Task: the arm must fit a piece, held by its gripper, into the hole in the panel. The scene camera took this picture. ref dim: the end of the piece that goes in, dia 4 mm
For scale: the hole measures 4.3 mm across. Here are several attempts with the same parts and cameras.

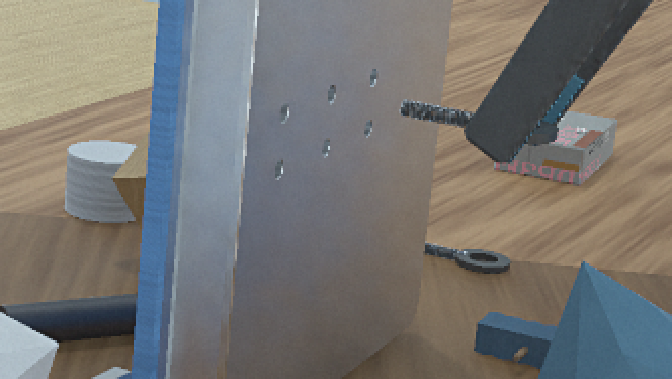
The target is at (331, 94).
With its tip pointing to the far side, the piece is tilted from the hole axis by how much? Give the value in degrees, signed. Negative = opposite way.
0
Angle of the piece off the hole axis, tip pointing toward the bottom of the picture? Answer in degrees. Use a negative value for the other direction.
0
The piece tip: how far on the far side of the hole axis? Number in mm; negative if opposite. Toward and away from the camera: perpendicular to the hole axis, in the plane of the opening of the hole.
0
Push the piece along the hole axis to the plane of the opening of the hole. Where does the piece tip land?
(331, 94)
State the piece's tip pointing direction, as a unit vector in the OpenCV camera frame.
[-0.86, -0.17, 0.49]
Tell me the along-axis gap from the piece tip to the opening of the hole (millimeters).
18 mm

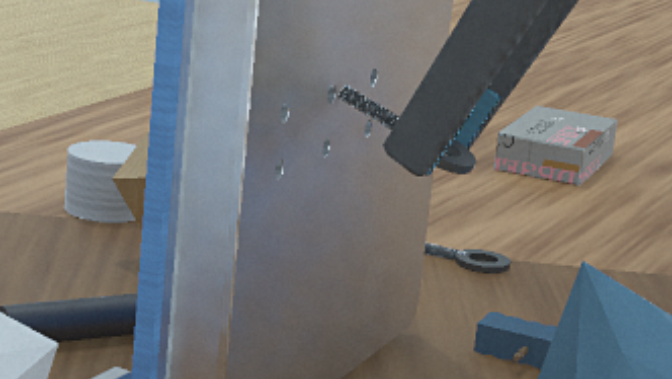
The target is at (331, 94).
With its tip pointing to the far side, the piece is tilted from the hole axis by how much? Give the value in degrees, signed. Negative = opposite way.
-5
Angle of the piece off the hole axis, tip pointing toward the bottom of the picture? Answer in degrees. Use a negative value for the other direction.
-20
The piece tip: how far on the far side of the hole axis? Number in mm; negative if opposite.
5
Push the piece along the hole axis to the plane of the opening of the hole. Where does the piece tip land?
(339, 90)
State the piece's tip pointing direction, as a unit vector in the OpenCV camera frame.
[-0.78, -0.50, 0.38]
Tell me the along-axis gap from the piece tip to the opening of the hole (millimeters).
1 mm

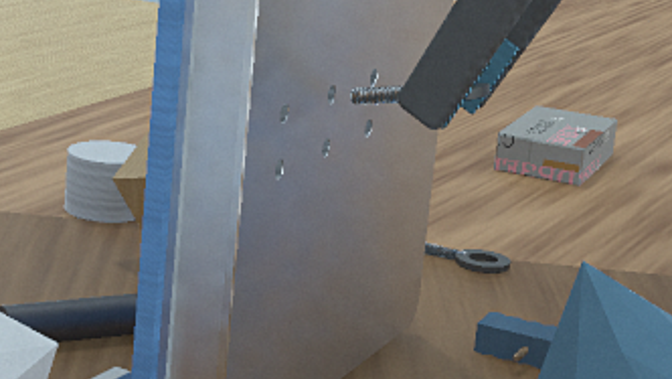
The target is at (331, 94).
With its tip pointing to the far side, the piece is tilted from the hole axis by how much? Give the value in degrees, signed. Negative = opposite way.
19
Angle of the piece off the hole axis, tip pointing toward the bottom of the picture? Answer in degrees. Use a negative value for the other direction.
9
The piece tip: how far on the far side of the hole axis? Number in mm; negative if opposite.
2
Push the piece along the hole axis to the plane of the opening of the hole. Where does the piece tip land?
(336, 92)
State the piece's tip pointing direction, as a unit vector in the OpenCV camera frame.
[-0.67, 0.02, 0.74]
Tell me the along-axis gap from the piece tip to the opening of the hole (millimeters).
5 mm

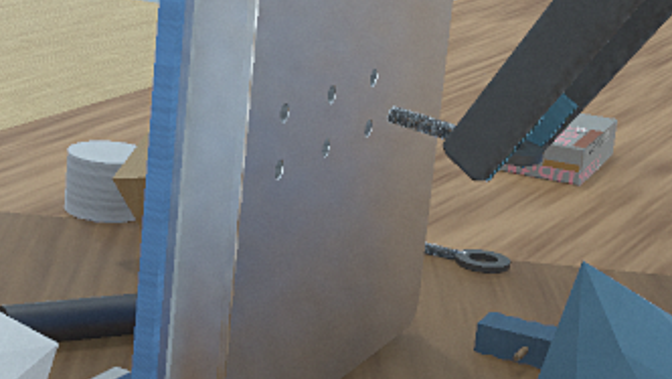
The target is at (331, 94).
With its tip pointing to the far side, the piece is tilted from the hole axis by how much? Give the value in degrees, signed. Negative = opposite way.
4
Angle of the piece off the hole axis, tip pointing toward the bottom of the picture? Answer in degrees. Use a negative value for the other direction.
-6
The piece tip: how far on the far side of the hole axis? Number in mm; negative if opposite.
-9
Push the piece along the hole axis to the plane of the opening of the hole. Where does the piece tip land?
(315, 99)
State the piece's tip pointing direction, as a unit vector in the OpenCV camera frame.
[-0.79, -0.27, 0.55]
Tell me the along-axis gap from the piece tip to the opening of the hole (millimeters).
19 mm

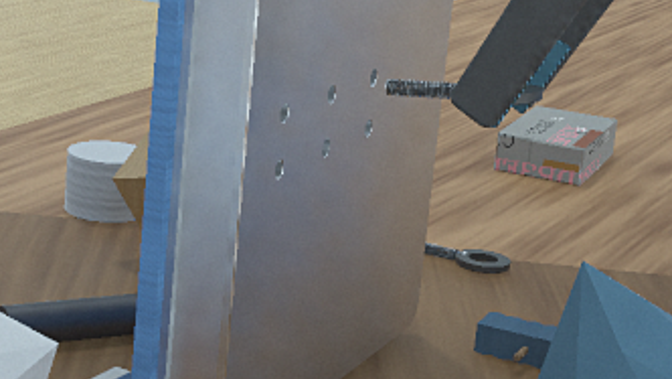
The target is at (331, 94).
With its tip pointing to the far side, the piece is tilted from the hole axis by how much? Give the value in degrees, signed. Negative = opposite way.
2
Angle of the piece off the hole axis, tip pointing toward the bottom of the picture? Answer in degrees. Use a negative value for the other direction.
7
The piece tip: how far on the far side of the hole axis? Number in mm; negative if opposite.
-1
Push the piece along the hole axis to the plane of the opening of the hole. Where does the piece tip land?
(333, 77)
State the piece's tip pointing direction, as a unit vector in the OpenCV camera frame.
[-0.86, -0.06, 0.51]
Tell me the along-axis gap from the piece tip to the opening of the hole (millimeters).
14 mm

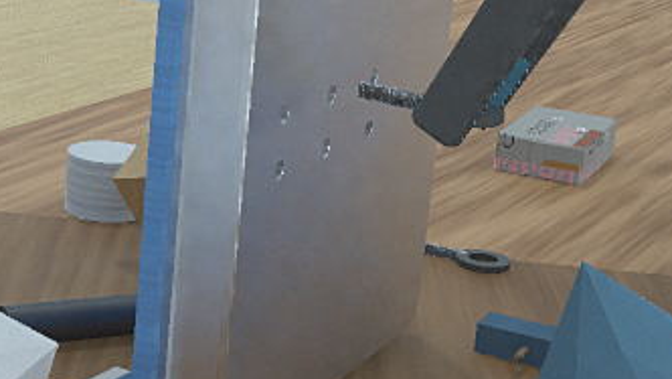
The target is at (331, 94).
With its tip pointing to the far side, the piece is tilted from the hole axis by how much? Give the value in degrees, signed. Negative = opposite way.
8
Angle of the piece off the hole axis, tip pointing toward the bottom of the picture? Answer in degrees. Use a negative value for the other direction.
-2
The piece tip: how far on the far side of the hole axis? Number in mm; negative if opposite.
-2
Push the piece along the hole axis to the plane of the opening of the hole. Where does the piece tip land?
(330, 83)
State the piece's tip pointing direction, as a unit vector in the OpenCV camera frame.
[-0.77, -0.20, 0.60]
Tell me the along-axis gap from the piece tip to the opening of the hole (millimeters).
7 mm

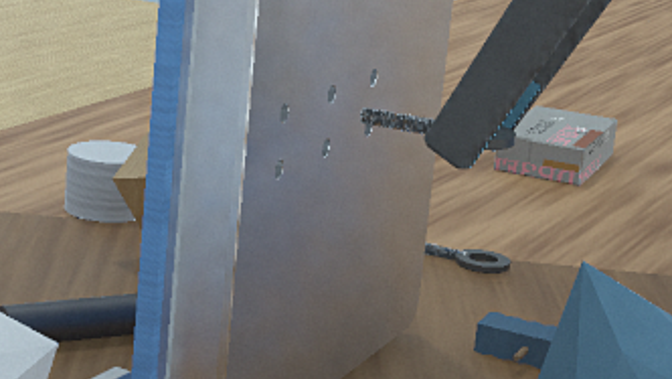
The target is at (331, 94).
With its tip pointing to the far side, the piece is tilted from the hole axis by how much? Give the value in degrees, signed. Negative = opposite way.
-2
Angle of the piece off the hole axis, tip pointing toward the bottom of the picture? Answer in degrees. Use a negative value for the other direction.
1
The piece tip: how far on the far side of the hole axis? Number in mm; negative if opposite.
-1
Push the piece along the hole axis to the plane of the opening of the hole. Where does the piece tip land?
(327, 108)
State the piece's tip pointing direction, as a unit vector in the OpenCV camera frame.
[-0.87, -0.16, 0.46]
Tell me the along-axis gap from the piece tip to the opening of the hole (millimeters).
9 mm
